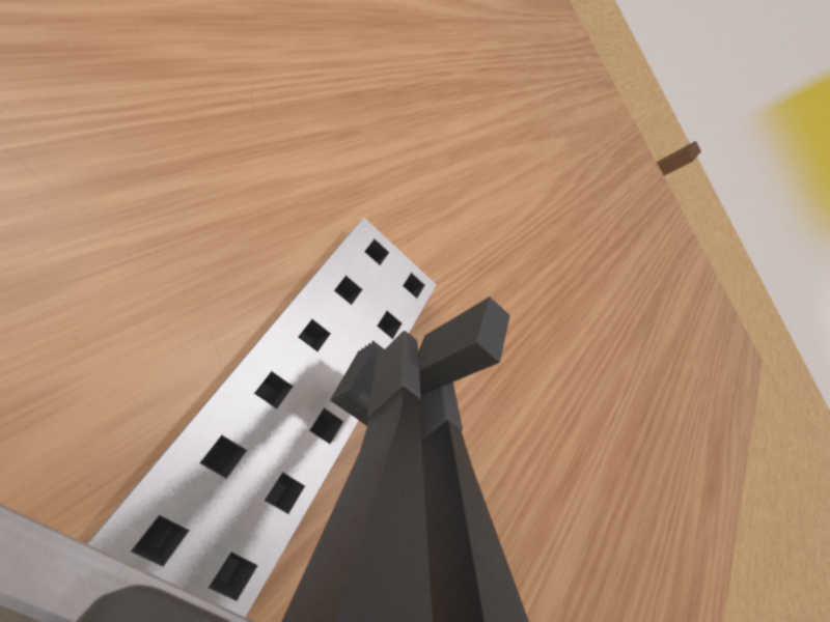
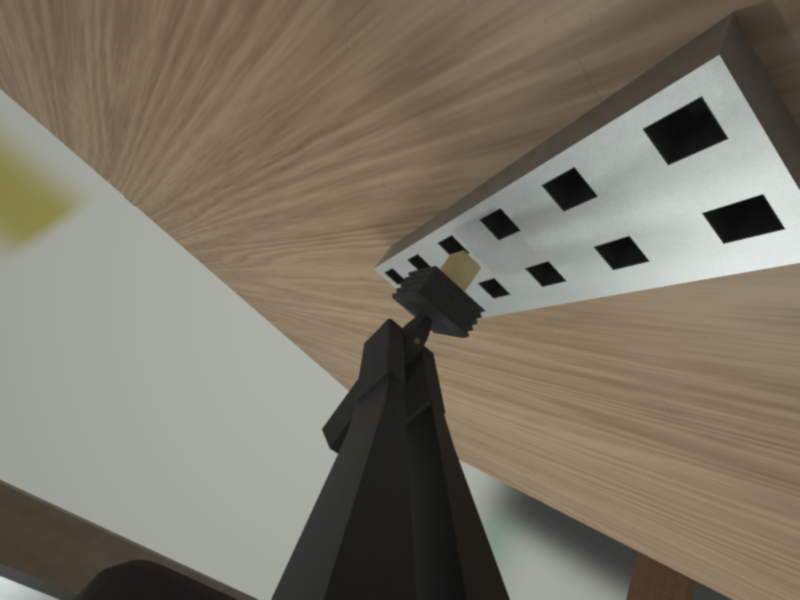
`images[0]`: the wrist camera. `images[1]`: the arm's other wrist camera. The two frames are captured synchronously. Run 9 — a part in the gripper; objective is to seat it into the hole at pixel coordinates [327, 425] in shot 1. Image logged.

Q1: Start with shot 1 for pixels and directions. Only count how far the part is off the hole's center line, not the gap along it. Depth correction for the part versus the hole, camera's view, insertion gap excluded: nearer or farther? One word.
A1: nearer
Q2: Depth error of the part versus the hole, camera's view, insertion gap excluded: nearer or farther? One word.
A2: farther
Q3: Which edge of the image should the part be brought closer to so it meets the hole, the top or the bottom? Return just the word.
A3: bottom
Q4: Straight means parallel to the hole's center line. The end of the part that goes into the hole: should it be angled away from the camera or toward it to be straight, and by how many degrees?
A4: Away from the camera, 5°
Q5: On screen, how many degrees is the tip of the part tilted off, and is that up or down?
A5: 10°, down
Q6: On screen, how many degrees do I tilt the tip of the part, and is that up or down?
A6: 10°, up
